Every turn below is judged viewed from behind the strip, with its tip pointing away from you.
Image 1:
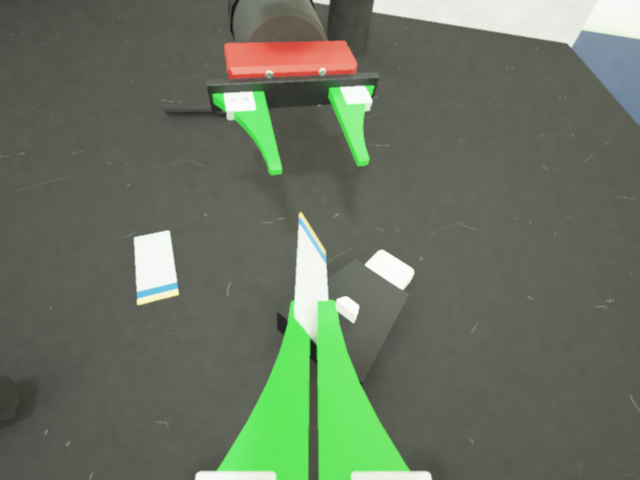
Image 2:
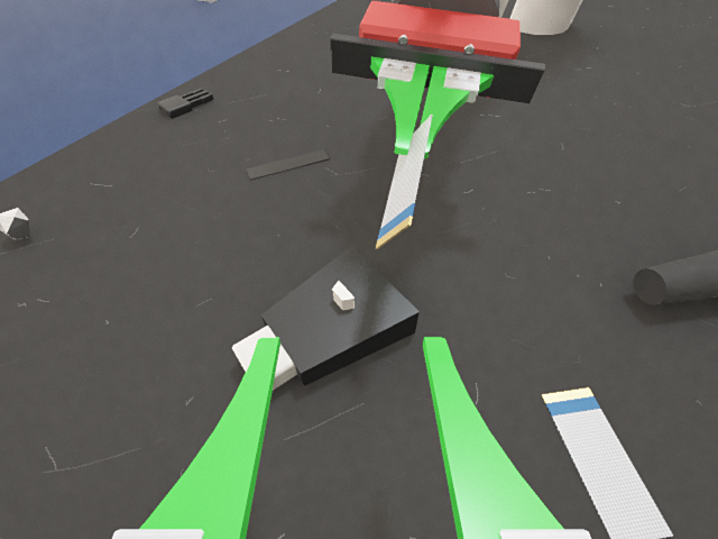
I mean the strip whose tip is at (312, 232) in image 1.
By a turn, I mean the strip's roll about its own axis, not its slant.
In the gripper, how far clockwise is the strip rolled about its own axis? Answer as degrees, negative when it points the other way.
-27.6
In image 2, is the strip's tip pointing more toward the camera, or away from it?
Toward
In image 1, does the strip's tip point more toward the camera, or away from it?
Away
